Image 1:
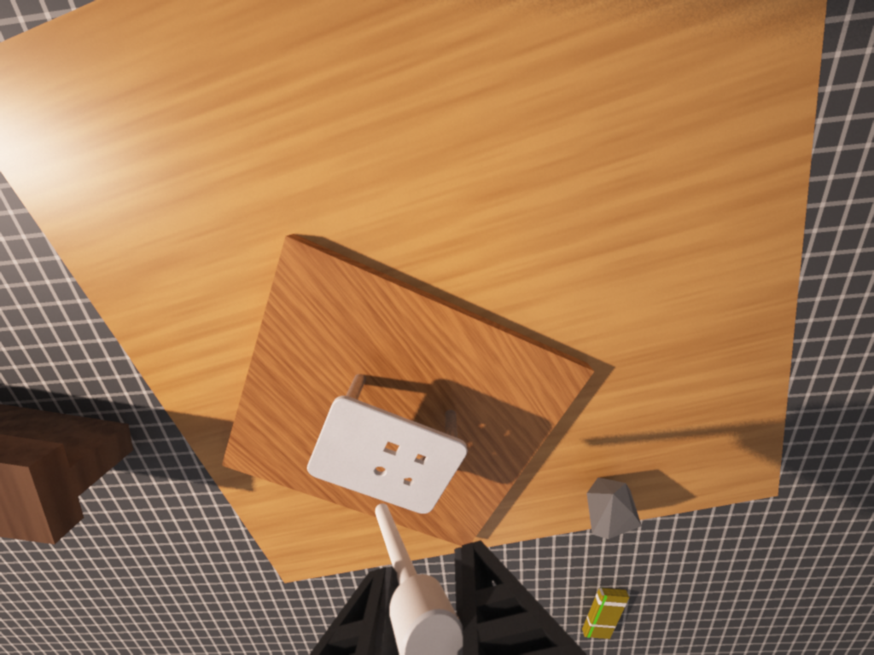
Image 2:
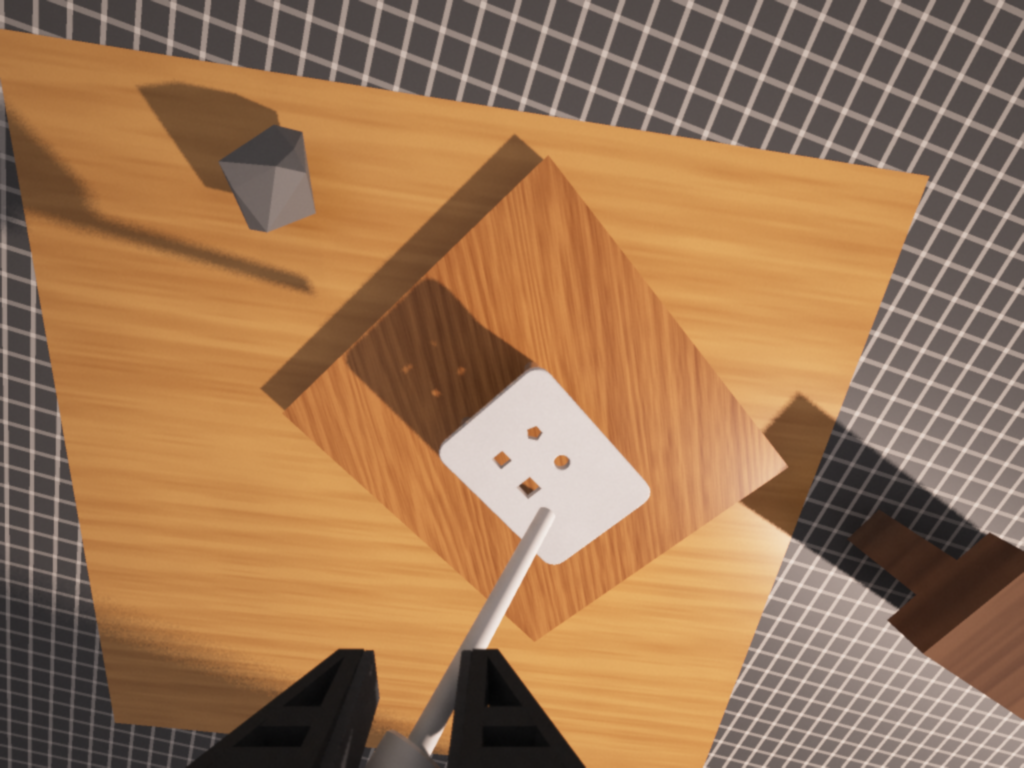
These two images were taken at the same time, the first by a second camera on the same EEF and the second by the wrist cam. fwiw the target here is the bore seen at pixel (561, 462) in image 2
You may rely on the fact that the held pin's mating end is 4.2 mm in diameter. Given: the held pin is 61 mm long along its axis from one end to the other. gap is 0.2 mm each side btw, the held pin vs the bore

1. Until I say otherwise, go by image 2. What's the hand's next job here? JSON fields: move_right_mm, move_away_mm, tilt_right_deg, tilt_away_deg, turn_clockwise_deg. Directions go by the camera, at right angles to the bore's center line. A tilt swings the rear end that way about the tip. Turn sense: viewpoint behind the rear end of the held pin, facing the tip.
{"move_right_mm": 6.4, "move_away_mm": -1.2, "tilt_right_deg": 32, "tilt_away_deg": -14, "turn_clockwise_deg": 0}
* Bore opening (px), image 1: (380, 471)
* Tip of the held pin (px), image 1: (381, 510)
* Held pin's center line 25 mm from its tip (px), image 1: (395, 545)
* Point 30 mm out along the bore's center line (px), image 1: (363, 544)
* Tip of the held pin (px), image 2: (546, 513)
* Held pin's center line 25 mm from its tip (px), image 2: (494, 608)
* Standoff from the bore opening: 21.7 mm
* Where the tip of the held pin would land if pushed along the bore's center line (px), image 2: (540, 470)
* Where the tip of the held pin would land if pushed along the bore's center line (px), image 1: (391, 462)
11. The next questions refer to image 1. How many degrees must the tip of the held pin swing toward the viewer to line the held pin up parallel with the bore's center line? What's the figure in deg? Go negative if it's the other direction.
32
